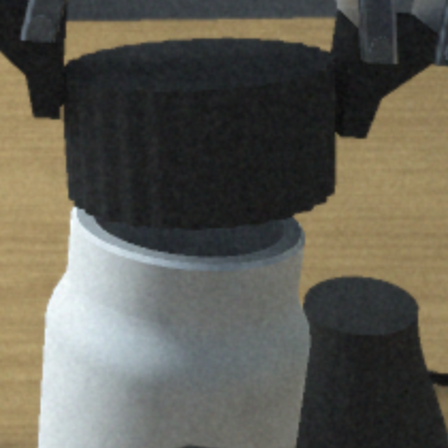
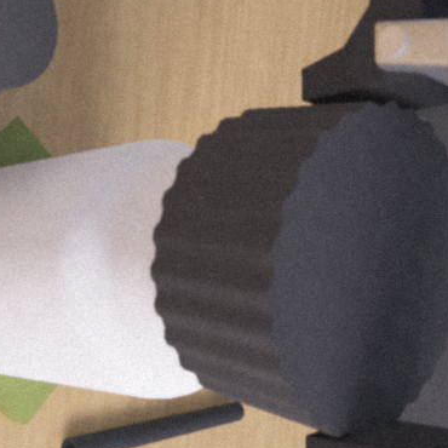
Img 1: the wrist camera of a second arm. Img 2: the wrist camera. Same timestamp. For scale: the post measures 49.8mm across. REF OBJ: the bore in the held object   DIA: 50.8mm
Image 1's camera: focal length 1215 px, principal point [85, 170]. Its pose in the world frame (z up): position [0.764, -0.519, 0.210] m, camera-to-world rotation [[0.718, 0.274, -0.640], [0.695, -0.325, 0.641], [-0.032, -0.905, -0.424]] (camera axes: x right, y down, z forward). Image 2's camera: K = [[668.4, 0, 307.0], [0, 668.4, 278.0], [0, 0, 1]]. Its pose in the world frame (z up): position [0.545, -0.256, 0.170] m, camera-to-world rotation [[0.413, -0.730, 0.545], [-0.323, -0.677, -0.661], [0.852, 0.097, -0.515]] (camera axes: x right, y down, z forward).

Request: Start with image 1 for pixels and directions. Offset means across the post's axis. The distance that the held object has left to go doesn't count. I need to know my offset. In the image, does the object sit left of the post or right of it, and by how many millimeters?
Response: Right of it, 2 mm

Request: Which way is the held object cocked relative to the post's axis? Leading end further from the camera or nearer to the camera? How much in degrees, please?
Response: 3° nearer

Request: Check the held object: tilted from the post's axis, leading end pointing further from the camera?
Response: No

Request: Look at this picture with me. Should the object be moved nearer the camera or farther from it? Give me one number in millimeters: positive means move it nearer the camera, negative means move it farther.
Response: +3 mm

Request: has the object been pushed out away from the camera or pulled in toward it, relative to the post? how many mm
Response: pushed out away from the camera, 3 mm

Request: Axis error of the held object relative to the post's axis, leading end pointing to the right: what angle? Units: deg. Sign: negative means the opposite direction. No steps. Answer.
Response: 7

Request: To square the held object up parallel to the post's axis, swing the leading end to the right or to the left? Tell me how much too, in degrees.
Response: 7° left
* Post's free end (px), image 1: [188, 218]
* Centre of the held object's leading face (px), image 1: [200, 187]
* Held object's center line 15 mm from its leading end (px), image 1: [198, 118]
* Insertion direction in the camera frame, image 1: [-0.07, 0.94, 0.33]
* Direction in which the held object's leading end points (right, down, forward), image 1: [0.06, 0.96, 0.27]
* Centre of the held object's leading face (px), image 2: [270, 256]
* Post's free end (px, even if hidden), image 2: [253, 268]
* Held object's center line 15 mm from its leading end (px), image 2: [329, 265]
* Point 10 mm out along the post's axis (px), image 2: [291, 267]
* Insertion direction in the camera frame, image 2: [-0.80, 0.00, 0.60]
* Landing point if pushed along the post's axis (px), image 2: [245, 257]
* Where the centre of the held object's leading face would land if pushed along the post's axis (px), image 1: [197, 215]
